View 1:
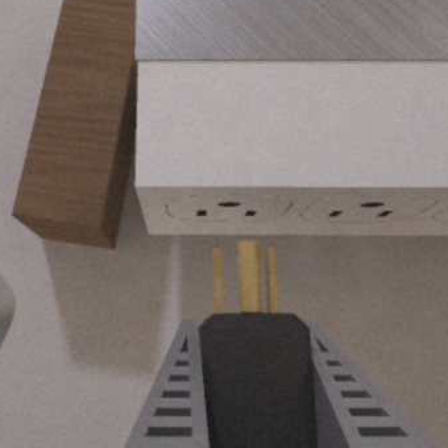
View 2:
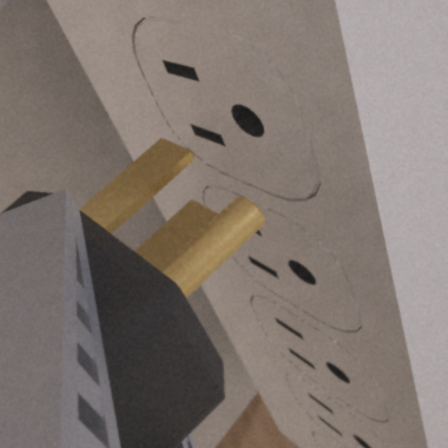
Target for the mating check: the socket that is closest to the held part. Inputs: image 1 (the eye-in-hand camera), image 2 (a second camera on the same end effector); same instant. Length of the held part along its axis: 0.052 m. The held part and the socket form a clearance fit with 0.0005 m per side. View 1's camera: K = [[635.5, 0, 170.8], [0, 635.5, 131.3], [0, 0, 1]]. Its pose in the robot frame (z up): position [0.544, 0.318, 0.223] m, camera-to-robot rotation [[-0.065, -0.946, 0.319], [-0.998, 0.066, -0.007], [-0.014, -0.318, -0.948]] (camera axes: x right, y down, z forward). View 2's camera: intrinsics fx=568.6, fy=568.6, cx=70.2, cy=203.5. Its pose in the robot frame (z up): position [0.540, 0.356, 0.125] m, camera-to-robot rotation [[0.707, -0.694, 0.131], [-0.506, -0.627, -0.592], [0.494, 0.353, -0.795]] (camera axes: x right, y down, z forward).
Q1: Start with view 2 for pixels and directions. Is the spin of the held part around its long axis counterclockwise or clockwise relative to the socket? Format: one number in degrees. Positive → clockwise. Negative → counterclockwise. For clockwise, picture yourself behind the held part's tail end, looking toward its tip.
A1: 1

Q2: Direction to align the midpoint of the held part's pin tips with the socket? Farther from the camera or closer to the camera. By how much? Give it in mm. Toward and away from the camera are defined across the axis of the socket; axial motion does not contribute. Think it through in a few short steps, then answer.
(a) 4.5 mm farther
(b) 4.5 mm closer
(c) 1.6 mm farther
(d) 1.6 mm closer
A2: View 2: tip at (219, 192), socket at (217, 111)
View 1: tip at (245, 244), socket at (227, 209)
Let g be the gap along the axis, d the offset away from view 2's camera, and s the offset downward in view 2
s ≈ 8.5 mm
In view 2 it looks 6.8 mm out along the axis: 0.89 g + 0.45 d - 0.02 s = 6.8
In view 1 it looks 3.9 mm across the axis (right is positive): 0.62 d + 0.79 s = 3.9
Solving: g = 10.1 mm, d = -4.5 mm
=> a
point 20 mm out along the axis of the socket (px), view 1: (229, 290)
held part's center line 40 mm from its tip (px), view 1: (251, 432)
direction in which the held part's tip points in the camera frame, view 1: [0.00, -0.95, 0.31]
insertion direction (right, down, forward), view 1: [0.01, -0.95, 0.32]
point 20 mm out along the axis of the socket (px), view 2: (118, 199)
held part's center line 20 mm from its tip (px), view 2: (110, 292)
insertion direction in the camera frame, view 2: [0.74, -0.65, 0.17]
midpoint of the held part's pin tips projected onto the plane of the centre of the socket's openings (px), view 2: (271, 144)
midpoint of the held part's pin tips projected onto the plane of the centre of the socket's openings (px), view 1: (243, 201)

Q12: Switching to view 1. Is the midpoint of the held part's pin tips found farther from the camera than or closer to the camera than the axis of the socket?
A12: closer

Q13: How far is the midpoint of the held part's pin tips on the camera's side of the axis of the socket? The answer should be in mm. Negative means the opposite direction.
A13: 8.8
